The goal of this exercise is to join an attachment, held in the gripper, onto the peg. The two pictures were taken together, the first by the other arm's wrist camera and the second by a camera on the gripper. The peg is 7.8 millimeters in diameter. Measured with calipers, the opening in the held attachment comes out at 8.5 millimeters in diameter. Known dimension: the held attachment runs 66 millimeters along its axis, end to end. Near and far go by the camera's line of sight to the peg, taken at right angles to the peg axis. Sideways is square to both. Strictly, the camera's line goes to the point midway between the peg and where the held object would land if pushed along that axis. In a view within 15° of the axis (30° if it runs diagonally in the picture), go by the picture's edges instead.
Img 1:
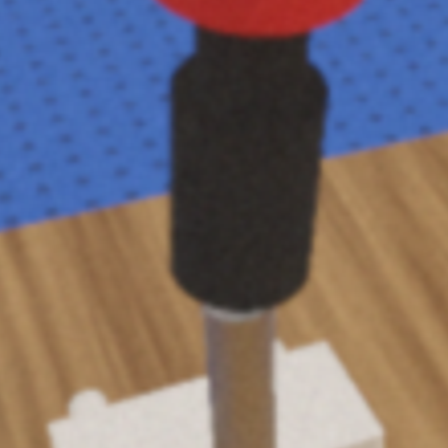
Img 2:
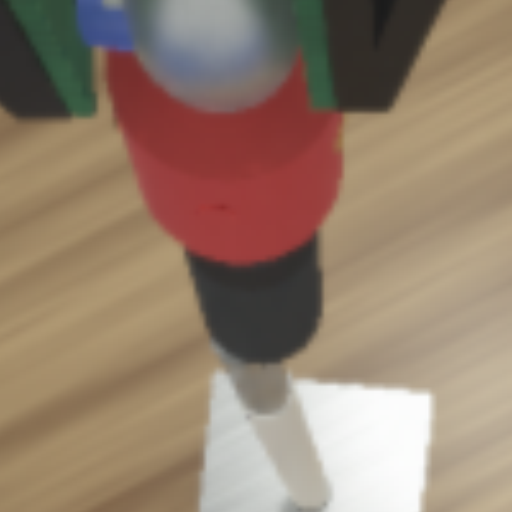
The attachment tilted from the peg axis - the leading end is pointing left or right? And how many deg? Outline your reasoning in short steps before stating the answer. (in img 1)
Leading end at (239, 264)
30 mm back along its center line: (253, 13)
If it were straight, that would be at (228, 1)
The difference has a component of 24.4 px right
At about 11.47 px/mm, that's 24.4 / 11.47 = 2.1 mm
Its back end leans asin(2.1 / 30) = 4° that way, so its leading end points left
Answer: 4° left
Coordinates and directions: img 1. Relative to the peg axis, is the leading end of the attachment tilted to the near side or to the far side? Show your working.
Leading end at (239, 264)
30 mm back along its center line: (253, 13)
If it were straight, that would be at (228, 1)
The difference has a component of 11.2 px to the near side
At about 5.62 px/mm, that's 11.2 / 5.62 = 2.0 mm
Its back end leans asin(2.0 / 30) = 4° that way, so its leading end points to the far side
Answer: far side
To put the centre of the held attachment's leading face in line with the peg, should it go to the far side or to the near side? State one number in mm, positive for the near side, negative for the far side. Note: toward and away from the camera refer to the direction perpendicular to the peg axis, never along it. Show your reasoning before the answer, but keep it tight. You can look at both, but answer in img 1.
Img 1: leading end at (239, 264), peg at (237, 296)
Img 2: leading end at (262, 306), peg at (240, 334)
Let g be the gap along the axis, d the offset away from img 1's camera, and s the offset to the right in img 1
s ≈ 0.4 mm
In img 1 it looks 3.3 mm out along the axis: 0.75 g + 0.66 d = 3.3
In img 2 it looks 3.8 mm across the axis (right is positive): -0.97 d + 0.23 s = 3.8
Solving: g = 7.8 mm, d = -3.8 mm
Answer: -3.8
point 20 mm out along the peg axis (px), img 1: (230, 144)
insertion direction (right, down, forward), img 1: [0.02, 0.77, 0.63]
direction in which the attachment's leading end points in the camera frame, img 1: [-0.05, 0.73, 0.68]
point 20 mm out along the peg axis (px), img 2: (216, 282)
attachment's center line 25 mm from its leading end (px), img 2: (246, 209)
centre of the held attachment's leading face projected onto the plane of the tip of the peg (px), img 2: (269, 326)
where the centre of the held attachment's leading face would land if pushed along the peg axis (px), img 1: (242, 320)
